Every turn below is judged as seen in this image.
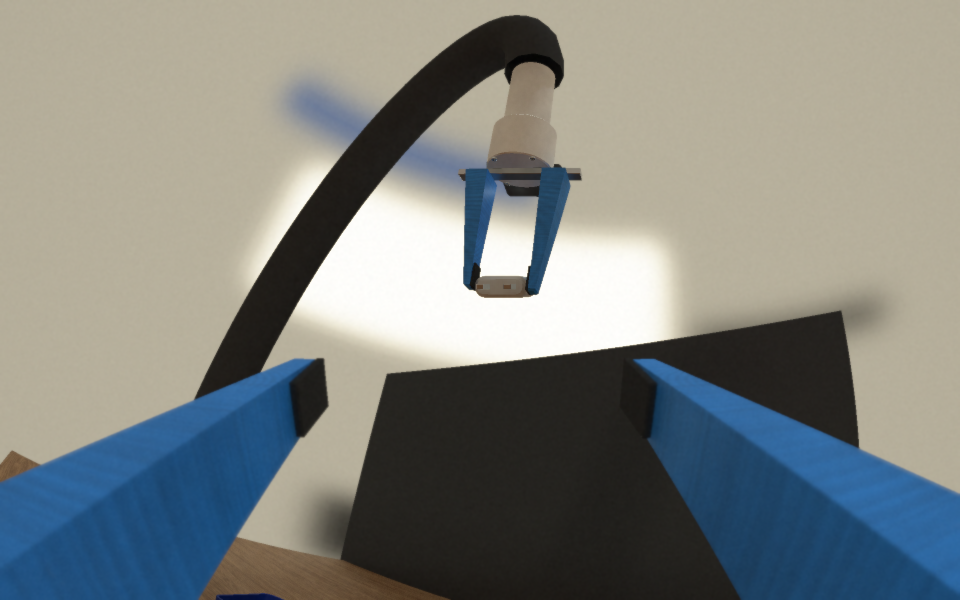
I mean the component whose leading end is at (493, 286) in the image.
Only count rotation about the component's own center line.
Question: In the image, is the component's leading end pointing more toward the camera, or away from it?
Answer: toward
